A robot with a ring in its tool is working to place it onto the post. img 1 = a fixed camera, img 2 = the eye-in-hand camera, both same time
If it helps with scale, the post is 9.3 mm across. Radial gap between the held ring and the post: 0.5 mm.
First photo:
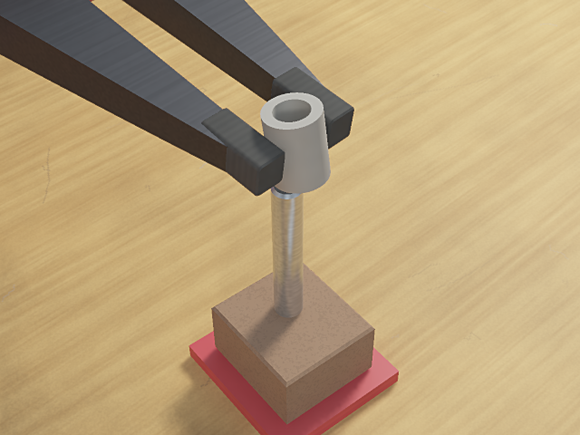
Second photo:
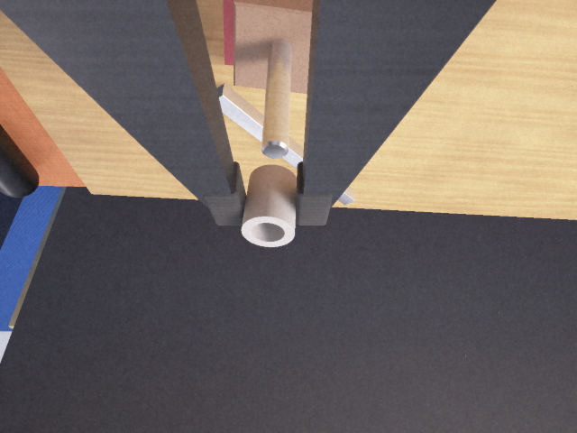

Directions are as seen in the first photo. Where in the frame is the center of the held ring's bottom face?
[300, 174]
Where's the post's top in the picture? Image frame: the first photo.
[286, 185]
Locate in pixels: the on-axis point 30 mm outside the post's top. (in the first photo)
[285, 100]
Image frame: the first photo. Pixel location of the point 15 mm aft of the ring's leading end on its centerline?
[294, 130]
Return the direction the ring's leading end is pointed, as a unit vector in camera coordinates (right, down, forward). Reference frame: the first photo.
[0.12, 0.75, 0.65]
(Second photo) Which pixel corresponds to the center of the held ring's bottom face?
[273, 181]
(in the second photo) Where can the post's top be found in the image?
[274, 152]
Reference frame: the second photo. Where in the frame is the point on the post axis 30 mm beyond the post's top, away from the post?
[270, 231]
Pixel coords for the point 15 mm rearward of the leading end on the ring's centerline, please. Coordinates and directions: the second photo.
[269, 216]
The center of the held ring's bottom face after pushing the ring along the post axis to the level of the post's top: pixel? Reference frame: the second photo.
[274, 162]
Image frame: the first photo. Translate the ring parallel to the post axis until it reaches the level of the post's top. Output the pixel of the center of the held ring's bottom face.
[300, 195]
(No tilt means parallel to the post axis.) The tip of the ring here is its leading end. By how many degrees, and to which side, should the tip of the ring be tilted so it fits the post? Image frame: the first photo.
6° to the left
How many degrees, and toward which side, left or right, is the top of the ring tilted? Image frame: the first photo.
6 degrees, left
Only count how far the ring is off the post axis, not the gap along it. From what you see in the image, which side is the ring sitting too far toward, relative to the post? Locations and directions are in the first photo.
The right
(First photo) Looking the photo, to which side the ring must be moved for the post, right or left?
Left
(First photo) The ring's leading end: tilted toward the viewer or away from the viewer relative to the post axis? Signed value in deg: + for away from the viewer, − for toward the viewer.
-4
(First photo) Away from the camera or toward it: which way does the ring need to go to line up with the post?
away
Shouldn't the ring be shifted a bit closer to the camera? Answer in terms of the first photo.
No
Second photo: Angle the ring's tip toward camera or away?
toward
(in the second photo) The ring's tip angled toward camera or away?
away
